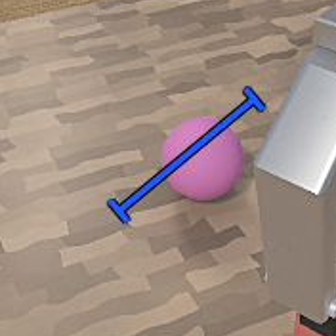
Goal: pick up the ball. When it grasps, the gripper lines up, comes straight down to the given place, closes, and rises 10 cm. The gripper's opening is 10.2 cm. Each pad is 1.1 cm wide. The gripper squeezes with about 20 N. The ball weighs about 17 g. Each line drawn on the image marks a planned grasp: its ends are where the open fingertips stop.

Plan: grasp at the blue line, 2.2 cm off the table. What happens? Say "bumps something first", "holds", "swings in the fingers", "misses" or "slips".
holds
